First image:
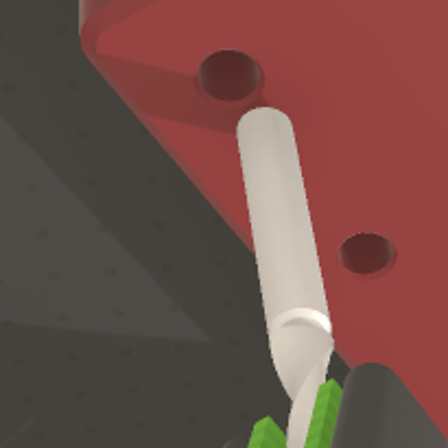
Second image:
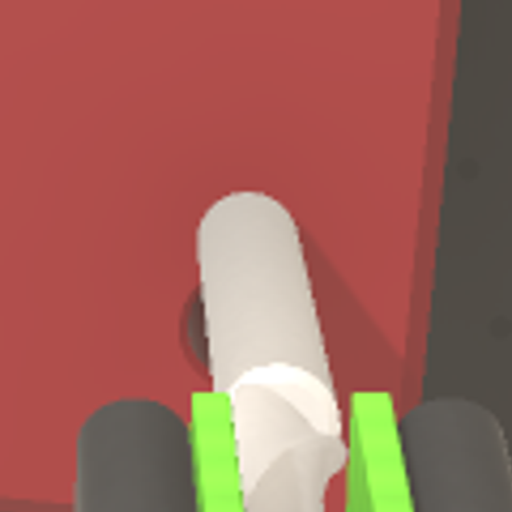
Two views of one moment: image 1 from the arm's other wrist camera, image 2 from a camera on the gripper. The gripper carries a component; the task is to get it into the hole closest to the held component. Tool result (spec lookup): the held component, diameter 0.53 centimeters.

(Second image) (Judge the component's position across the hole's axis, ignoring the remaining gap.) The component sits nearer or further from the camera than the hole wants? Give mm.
Nearer, 5.0 mm.
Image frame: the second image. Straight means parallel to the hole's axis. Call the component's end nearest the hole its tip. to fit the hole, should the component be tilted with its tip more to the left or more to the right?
left
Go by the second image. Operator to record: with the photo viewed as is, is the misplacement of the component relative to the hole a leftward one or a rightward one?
Rightward
